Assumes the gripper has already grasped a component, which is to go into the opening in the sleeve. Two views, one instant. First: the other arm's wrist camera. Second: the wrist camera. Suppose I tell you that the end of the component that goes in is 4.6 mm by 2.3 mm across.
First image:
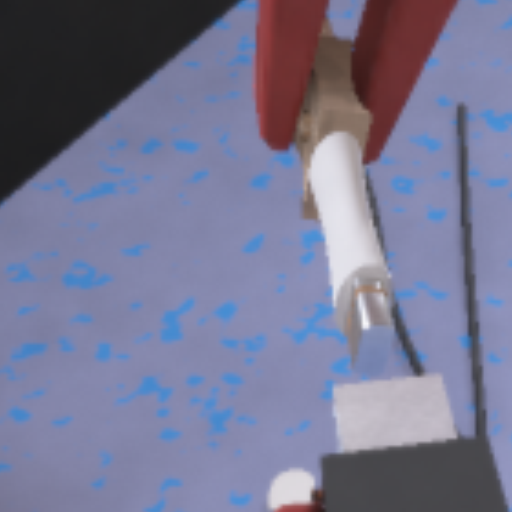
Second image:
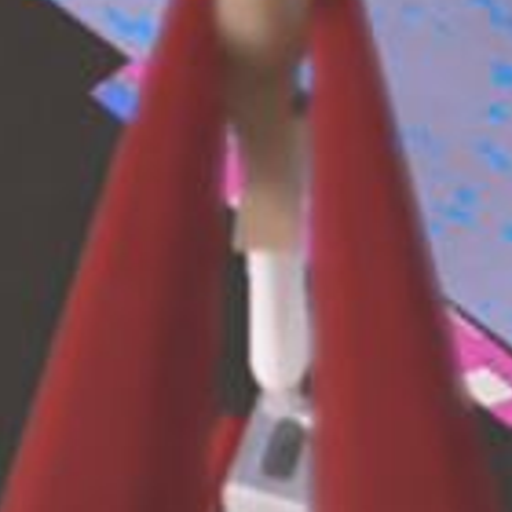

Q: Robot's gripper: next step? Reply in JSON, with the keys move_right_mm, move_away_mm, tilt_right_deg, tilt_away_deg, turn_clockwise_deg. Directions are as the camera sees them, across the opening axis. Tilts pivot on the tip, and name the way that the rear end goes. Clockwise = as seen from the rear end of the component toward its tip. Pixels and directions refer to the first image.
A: {"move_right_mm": -0.1, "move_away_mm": 0.0, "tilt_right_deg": 0, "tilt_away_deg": 0, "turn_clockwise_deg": 14}
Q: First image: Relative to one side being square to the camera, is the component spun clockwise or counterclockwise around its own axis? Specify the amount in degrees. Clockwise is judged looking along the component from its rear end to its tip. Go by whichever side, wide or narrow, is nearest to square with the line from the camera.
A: 20.8° counterclockwise
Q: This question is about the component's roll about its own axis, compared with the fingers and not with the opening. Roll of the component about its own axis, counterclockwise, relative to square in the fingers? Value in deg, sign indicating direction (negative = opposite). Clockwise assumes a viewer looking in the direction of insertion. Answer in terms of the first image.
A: -4.0
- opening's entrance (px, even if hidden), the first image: (389, 430)
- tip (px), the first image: (374, 351)
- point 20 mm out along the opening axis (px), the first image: (353, 258)
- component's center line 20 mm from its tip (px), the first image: (342, 198)
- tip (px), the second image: (282, 390)
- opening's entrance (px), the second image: (284, 446)
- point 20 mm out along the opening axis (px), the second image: (278, 301)
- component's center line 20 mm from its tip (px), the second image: (275, 229)
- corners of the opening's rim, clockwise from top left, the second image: (278, 411), (313, 422), (292, 481), (256, 470)
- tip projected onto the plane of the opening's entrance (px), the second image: (285, 446)
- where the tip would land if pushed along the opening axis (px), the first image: (390, 429)
